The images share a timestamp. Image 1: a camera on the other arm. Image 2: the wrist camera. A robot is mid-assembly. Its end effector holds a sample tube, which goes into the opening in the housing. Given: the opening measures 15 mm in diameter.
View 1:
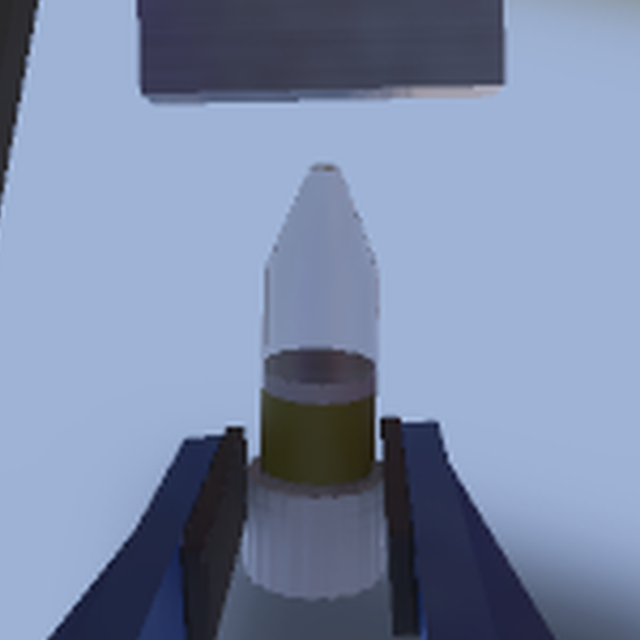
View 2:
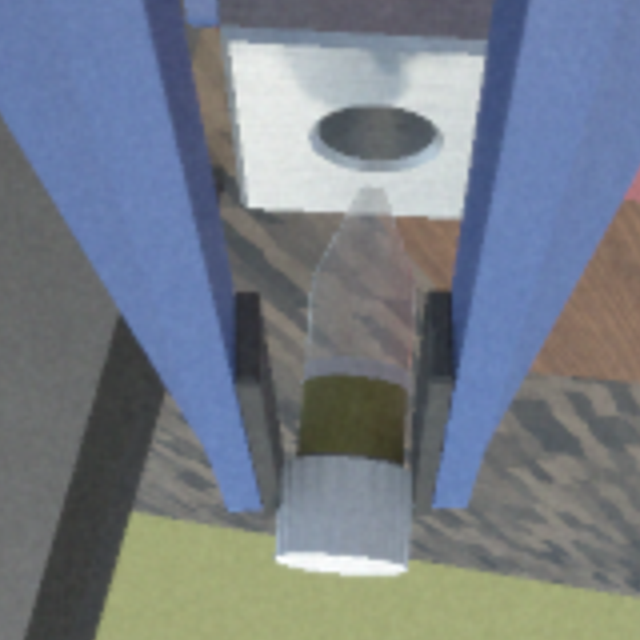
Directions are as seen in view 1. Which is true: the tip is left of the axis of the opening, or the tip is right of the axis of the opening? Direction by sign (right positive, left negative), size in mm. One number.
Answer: 0
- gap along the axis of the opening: 9 mm
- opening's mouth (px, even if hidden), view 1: (327, 86)
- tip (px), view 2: (372, 192)
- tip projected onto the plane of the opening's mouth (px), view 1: (323, 89)
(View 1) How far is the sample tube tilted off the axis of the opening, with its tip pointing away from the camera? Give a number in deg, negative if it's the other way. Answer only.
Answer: -3.7
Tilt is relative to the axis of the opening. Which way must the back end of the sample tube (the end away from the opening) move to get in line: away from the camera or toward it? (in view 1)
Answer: Toward it
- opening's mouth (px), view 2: (376, 140)
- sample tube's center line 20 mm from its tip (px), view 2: (359, 349)
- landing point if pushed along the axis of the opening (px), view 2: (374, 126)
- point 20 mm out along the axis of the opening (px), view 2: (372, 290)
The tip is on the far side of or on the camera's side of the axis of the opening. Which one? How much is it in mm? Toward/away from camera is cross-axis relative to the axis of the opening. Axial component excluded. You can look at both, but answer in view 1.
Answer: 4 mm to the camera's side
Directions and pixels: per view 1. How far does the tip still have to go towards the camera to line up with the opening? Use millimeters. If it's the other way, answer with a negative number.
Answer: -4
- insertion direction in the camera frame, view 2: [0.02, -0.99, 0.14]
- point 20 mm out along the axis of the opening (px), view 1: (331, 261)
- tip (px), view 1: (325, 167)
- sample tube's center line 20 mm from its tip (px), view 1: (320, 341)
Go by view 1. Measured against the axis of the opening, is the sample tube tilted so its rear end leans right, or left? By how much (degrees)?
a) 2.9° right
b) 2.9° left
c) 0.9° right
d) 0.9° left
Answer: b
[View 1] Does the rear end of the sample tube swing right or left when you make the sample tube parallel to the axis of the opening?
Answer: right
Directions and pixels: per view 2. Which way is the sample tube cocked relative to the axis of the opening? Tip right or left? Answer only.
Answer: right
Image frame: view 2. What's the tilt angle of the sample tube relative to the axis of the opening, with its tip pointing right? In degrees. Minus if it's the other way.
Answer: 3.0
